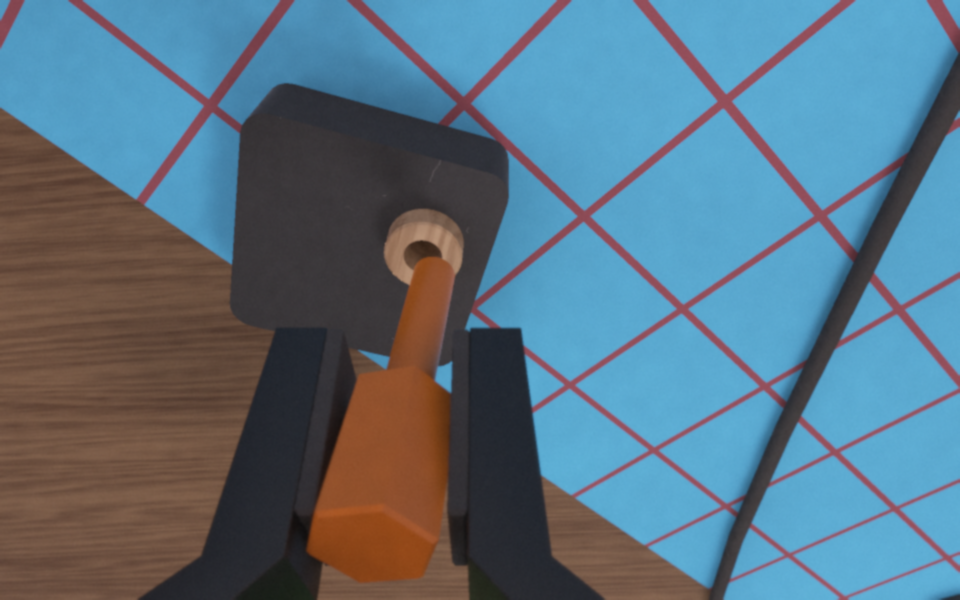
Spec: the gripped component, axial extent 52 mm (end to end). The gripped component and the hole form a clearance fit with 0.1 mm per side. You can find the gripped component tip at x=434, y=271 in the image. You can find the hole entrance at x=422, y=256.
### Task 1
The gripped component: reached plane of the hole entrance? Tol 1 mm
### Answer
no
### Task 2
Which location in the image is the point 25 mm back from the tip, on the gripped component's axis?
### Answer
x=411, y=372
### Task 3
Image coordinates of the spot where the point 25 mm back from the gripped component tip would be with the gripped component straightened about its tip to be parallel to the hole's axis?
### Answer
x=419, y=373
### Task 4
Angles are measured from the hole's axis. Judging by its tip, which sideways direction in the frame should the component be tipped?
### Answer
Left
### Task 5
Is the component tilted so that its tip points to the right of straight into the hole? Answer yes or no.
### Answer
yes
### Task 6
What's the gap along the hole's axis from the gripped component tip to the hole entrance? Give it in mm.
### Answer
9.0 mm
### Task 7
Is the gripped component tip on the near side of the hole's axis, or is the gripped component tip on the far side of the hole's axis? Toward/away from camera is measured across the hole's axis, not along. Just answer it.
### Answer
near side
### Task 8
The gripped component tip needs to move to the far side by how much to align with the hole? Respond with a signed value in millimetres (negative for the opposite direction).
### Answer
+3.5
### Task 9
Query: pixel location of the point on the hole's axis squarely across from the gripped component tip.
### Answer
x=417, y=285
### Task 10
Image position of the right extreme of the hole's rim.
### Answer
x=442, y=260
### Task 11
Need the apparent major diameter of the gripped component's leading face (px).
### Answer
32
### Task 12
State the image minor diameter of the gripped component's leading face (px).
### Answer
26
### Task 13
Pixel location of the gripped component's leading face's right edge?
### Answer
x=450, y=274
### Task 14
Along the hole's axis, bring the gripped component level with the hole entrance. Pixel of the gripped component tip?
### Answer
x=439, y=243
